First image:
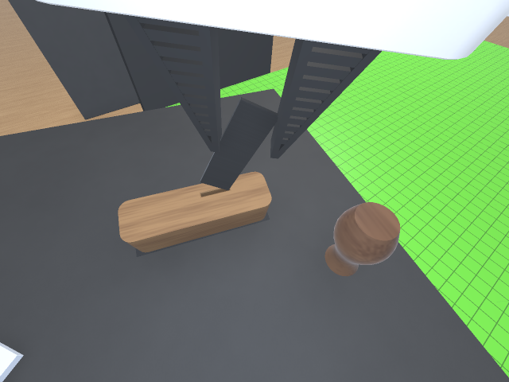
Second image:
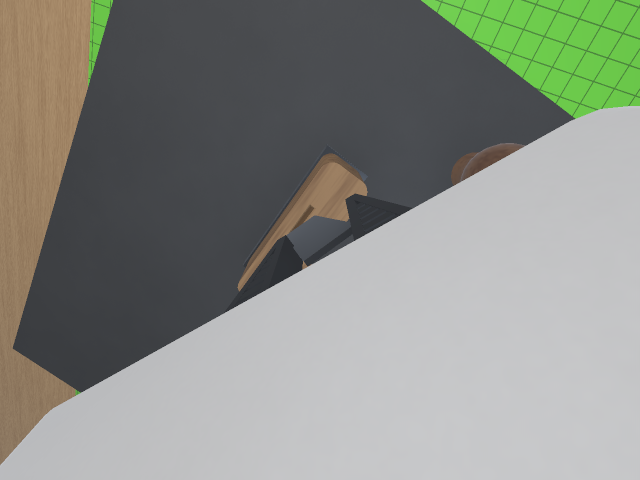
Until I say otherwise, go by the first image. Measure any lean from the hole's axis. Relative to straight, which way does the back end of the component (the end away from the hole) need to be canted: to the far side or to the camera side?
Camera side
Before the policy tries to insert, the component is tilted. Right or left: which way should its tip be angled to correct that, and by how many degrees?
Right, 21.5 degrees
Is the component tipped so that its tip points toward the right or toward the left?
Its tip points toward the left.
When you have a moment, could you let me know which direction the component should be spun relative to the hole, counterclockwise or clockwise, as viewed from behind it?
Counterclockwise
